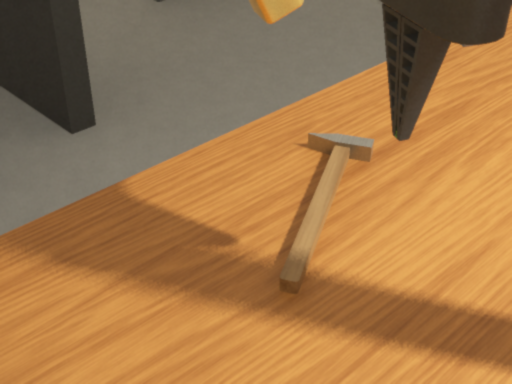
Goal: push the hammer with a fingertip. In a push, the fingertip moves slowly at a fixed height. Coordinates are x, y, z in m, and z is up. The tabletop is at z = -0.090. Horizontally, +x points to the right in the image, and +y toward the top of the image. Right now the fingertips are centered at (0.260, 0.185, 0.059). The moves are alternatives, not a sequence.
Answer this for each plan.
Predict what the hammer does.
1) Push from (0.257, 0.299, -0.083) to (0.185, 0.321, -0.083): It slides, and turns clockwise by about 30° (seen from above).
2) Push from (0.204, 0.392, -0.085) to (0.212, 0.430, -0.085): It slides, and turns clockwise by about 15° (seen from above).
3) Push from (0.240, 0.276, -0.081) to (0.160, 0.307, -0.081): It slides, and turns clockwise by about 35° (seen from above).
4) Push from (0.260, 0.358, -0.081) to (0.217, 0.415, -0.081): It slides, and turns clockwise by about 45° (seen from above).
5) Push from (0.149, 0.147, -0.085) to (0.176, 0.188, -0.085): It slides along with almost no turn.
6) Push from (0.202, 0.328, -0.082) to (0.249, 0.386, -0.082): It slides, and turns counterclockwise by about 30° (seen from above).
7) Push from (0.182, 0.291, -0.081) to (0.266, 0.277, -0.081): It slides, and turns counterclockwise by about 35° (seen from above).
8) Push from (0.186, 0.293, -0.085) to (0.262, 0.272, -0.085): It slides, and turns counterclockwise by about 30° (seen from above).
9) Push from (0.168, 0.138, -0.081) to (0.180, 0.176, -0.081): It slides along with almost no turn.
